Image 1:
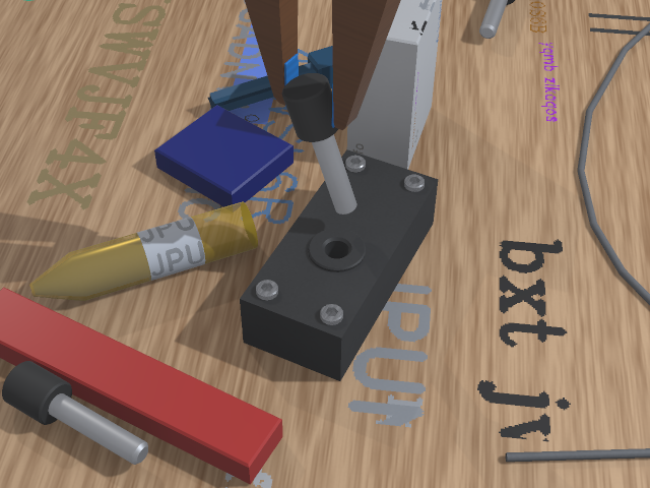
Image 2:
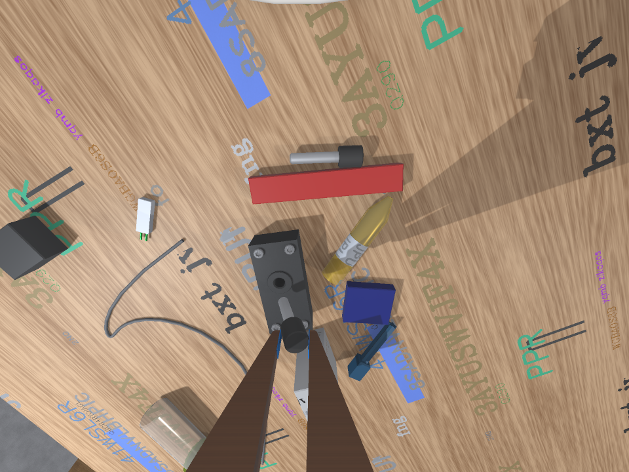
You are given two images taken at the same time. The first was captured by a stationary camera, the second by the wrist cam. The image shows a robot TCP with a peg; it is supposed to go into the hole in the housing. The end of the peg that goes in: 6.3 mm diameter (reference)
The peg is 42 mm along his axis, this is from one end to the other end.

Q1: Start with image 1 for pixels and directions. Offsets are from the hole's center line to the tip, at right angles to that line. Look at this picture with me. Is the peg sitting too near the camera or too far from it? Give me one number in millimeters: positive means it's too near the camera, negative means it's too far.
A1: -9 mm

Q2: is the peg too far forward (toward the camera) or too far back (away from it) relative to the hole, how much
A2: too far back, 9 mm

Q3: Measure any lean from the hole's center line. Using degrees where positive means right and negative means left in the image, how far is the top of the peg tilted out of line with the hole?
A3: -16°

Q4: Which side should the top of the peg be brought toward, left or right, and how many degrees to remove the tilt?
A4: Right, 16°

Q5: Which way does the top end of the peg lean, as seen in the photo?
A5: Left

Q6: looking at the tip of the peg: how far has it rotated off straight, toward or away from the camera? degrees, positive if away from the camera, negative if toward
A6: -4°

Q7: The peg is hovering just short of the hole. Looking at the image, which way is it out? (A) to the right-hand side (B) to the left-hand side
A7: A
